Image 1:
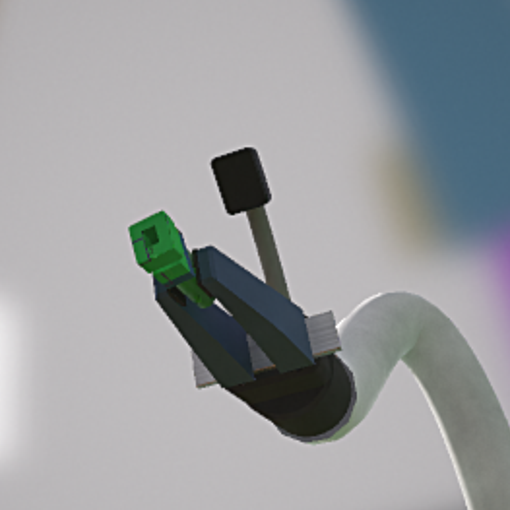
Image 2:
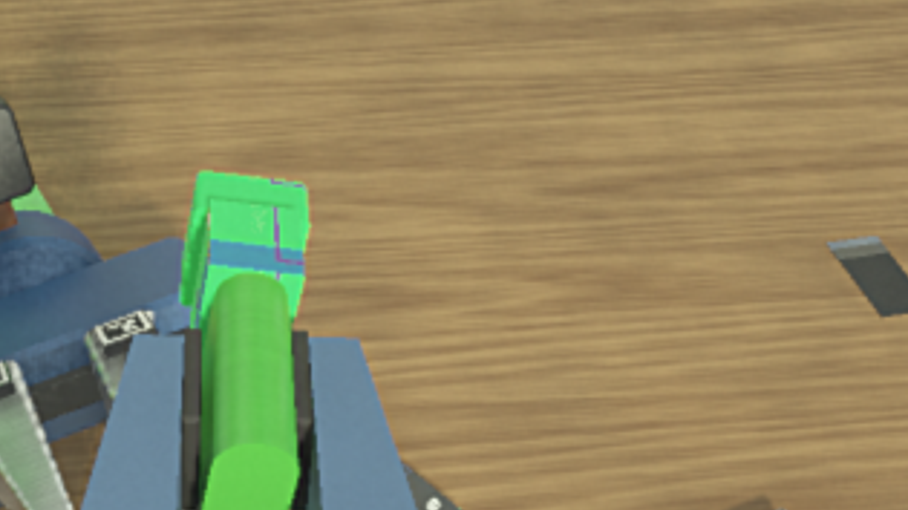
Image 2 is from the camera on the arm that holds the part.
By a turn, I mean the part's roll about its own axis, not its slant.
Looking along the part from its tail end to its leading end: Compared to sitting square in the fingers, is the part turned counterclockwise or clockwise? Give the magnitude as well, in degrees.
Clockwise, 7.6°
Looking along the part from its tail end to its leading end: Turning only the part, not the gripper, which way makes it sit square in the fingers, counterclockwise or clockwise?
Counterclockwise
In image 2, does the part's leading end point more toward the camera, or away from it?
Away
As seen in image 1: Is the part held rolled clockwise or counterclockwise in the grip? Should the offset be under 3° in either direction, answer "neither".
Counterclockwise
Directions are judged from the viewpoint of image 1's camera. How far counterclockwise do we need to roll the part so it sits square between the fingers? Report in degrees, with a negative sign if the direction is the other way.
-7.6
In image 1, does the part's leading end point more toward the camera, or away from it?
Toward
